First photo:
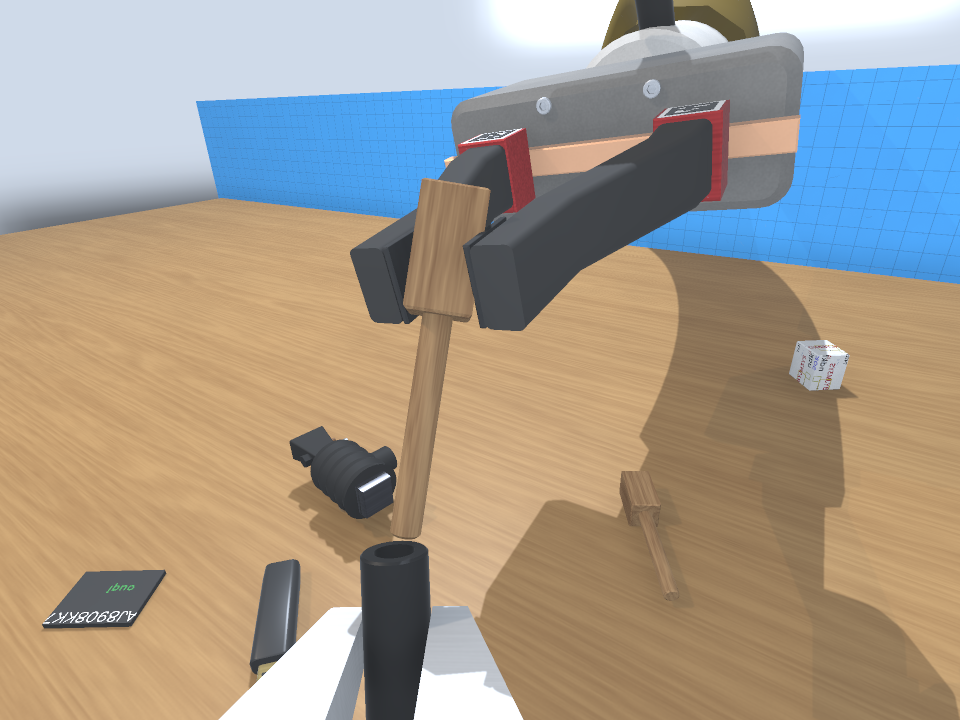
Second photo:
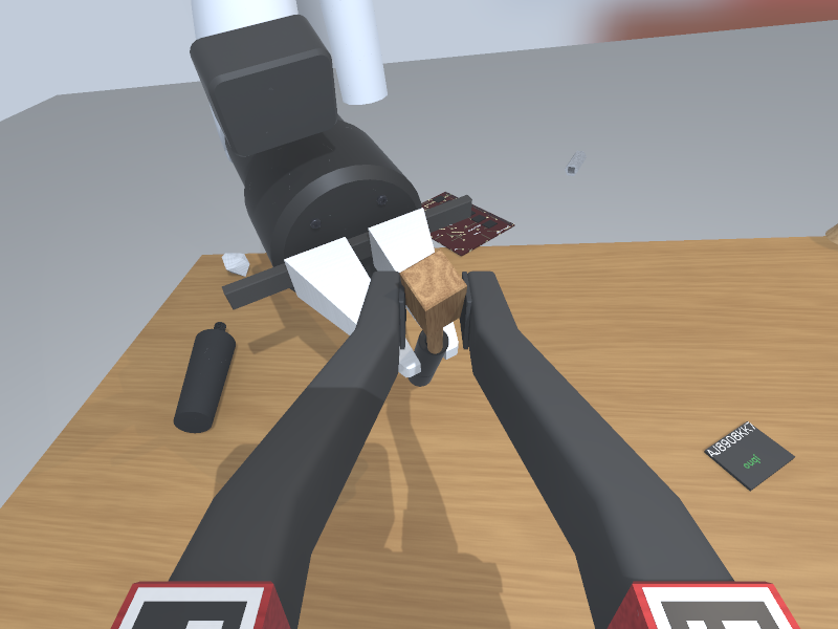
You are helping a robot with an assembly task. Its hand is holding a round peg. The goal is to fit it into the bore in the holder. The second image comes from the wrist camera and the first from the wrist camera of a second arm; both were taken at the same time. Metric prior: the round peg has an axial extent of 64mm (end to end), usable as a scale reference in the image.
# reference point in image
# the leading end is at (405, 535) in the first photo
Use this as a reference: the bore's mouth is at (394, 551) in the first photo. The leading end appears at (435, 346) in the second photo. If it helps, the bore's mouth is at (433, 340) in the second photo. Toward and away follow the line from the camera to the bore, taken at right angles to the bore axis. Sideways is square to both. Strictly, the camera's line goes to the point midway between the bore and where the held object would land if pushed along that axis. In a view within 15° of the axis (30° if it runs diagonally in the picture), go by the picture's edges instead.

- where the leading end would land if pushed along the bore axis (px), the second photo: (434, 348)
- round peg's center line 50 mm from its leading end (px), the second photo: (433, 298)

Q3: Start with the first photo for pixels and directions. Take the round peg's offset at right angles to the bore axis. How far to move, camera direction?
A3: 2.7 mm toward the camera.
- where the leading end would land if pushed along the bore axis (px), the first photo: (405, 545)
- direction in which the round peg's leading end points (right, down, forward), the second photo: [0.04, 0.33, 0.94]

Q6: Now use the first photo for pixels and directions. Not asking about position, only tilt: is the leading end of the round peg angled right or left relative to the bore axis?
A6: left

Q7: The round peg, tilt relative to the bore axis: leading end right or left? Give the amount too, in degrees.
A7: left, 11 degrees
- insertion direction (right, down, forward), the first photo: [0.04, 1.00, -0.01]
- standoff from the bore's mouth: 0.0018 m

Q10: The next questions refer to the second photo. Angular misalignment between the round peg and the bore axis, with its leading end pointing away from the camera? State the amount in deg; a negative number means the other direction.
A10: 9
